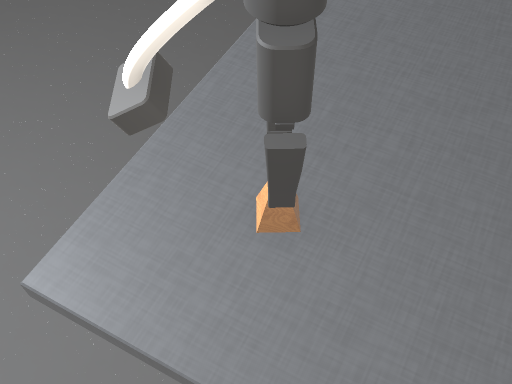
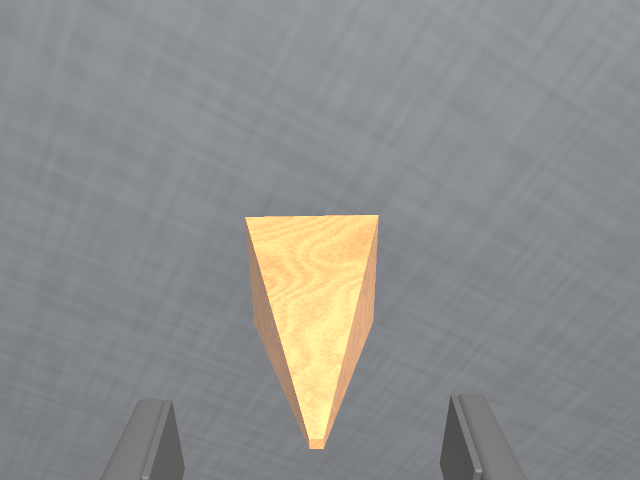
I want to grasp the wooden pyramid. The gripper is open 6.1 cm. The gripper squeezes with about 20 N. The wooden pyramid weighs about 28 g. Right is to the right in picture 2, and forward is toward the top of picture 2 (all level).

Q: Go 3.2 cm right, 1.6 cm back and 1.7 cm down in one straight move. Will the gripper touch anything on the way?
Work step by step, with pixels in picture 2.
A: Path of the gripper's tip: [312, 432] to [428, 419]
Height above the table: 6.7 cm to 4.9 cm
After 3.2 cm, a finger hits the wooden pyramid at [291, 394].
Answer: Yes
